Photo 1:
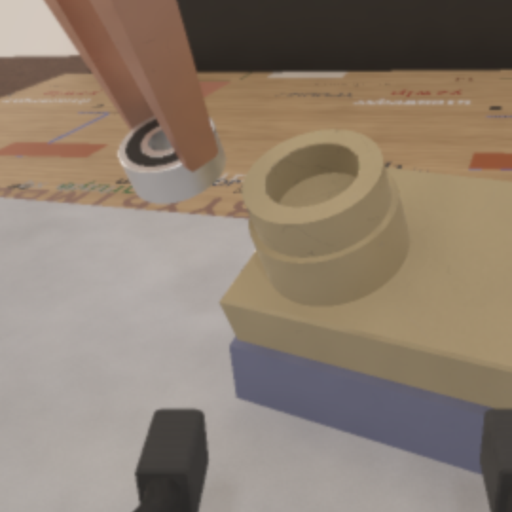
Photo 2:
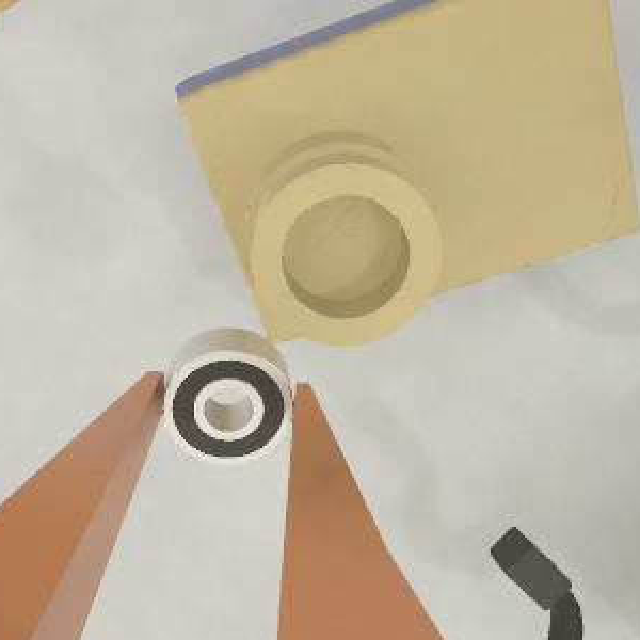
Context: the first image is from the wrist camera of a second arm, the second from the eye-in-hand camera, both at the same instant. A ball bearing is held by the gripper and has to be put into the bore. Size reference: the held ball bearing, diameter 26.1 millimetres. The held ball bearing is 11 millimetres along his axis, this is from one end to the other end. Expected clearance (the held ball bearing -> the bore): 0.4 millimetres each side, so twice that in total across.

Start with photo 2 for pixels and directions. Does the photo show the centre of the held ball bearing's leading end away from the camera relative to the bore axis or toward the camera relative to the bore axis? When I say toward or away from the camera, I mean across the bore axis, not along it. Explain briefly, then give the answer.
Photo 2: leading end at [228, 384], bore at [346, 259]
Photo 1: leading end at [179, 170], bore at [311, 173]
Let g be the gap along the axis, d the offset away from photo 2's camera, and s the offset to the right in photo 2
s ≈ -25.3 mm
In photo 2 it looks 18.8 mm out along the axis: 0.32 g + 0.92 d + 0.24 s = 18.8
In photo 1 it looks 12.3 mm out along the axis: 0.8 g - 0.32 d - 0.5 s = 12.3
Solving: g = 9.1 mm, d = 23.9 mm
Answer: away
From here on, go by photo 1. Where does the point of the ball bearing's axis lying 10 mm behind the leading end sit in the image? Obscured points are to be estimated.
[167, 142]
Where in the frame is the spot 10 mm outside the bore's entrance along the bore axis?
[302, 144]
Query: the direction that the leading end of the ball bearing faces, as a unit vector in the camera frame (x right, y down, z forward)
[0.18, 0.76, 0.63]
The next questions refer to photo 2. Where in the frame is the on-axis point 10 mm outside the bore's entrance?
[350, 275]
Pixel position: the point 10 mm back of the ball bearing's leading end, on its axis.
[228, 407]
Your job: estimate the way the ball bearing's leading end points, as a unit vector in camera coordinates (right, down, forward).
[-0.07, -0.41, 0.91]
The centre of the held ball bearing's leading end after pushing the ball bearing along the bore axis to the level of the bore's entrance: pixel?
[230, 364]
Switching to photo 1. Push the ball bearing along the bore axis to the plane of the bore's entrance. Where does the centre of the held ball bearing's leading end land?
[191, 195]
